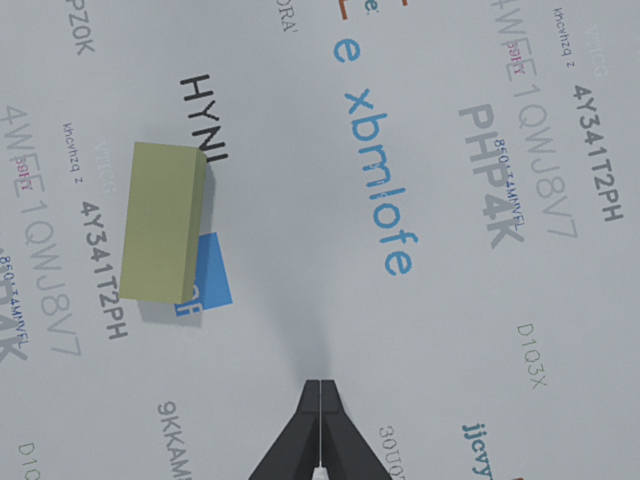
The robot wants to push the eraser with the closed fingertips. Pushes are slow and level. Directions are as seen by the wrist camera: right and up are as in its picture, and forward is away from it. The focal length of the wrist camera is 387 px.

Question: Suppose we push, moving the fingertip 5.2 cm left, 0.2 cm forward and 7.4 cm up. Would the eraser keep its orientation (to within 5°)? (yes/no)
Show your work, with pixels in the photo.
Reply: The push goes from [320, 402] to [185, 208].
In the photo, it goes mostly up.
The center of mass is at [164, 223].
The push's line passes right of the center of mass.
Pushing up, right of the center of mass, turns it counterclockwise.
Answer: no

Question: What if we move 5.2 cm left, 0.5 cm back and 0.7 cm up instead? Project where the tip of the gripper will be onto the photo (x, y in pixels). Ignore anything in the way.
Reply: [177, 389]

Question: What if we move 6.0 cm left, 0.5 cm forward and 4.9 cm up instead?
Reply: [166, 272]
